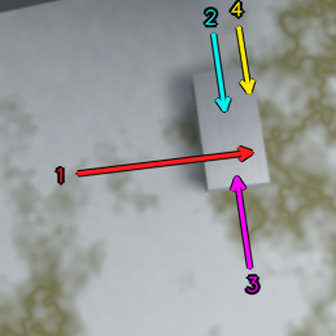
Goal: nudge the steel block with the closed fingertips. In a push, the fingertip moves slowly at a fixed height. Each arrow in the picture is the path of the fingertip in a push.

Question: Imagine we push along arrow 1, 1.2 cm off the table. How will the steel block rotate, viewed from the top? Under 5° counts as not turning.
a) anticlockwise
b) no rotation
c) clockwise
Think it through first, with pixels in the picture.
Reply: The push goes from (78, 173) to (250, 152).
In the picture, it goes mostly right.
The center of mass is at (227, 131).
The push's line passes below the center of mass.
Pushing right, below the center of mass, turns it counterclockwise.
Answer: a
